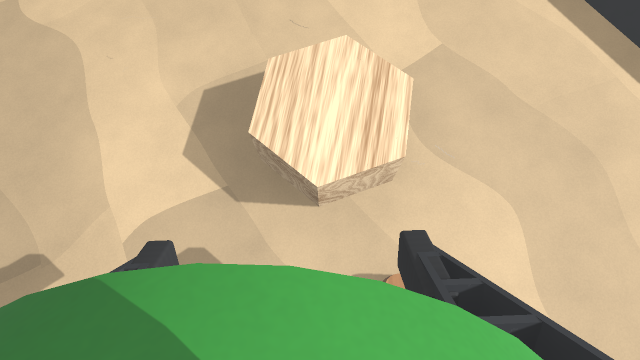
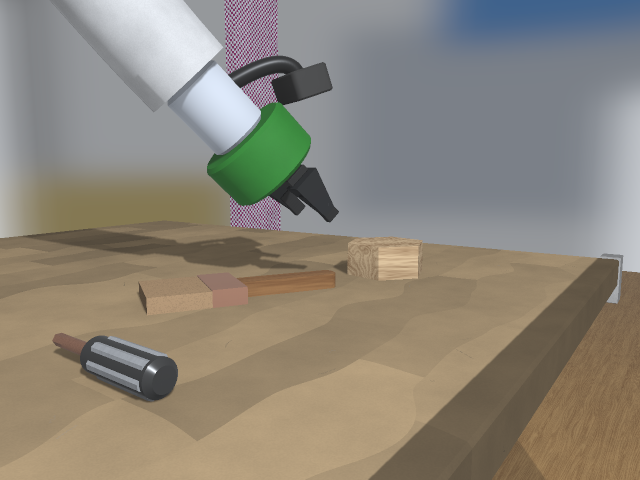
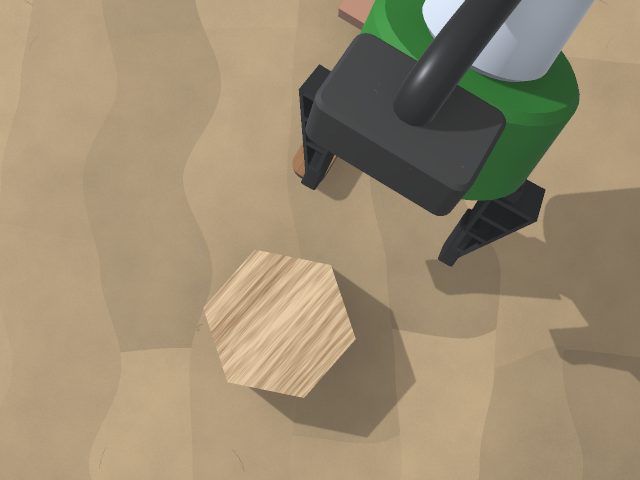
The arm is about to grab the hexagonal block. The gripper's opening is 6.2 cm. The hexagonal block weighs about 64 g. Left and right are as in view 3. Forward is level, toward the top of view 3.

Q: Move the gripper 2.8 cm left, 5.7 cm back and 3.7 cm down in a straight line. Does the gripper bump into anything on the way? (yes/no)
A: yes
